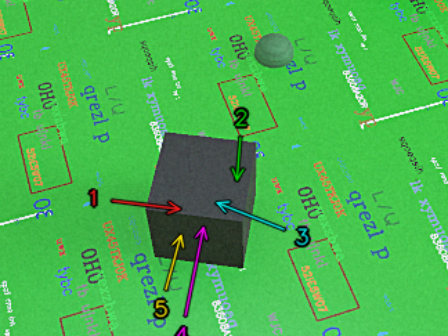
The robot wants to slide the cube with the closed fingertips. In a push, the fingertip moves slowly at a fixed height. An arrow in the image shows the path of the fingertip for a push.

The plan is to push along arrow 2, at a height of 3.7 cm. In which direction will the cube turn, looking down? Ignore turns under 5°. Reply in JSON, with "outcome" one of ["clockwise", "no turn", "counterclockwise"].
{"outcome": "clockwise"}
